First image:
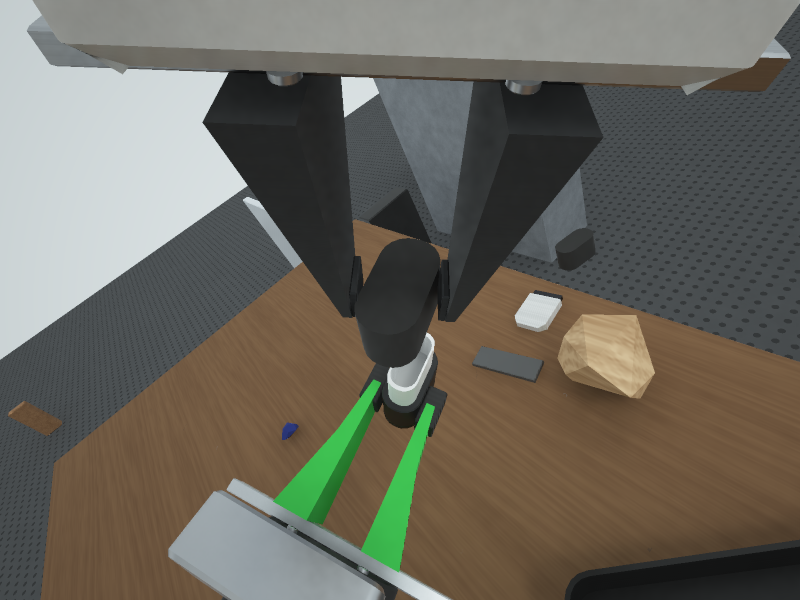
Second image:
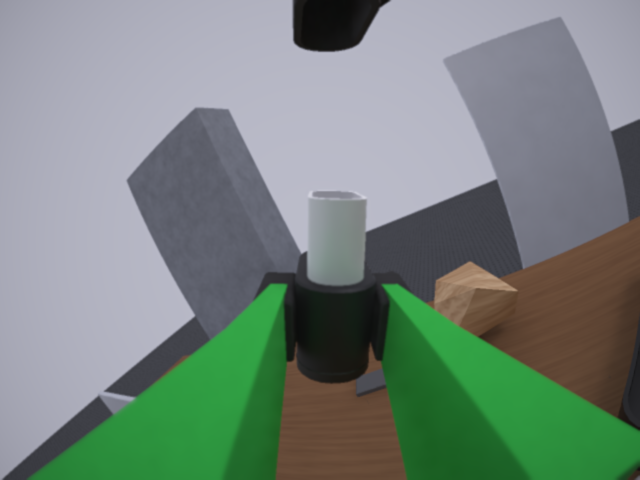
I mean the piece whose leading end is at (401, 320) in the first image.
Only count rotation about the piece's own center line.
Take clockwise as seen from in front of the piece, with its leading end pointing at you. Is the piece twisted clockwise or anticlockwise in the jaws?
Anticlockwise
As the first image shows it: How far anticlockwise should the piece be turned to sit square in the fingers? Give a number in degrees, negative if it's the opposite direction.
18
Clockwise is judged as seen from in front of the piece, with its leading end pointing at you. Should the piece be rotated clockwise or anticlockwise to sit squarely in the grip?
Clockwise
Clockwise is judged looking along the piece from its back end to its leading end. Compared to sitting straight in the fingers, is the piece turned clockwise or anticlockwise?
Clockwise
